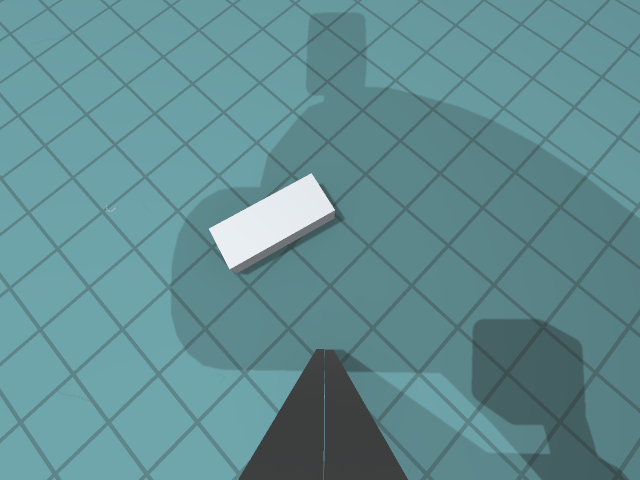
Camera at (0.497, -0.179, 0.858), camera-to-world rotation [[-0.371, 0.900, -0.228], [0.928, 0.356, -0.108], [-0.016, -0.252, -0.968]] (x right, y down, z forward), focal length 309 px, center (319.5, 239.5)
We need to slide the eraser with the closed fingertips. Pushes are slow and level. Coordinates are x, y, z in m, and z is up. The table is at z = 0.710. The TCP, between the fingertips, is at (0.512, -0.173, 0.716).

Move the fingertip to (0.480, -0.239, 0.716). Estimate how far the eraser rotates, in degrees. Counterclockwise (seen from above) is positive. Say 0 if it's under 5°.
-32

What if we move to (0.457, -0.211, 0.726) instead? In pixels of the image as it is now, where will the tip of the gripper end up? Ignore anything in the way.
(291, 208)

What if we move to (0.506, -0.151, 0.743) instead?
(390, 374)

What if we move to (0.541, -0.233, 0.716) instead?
(169, 369)
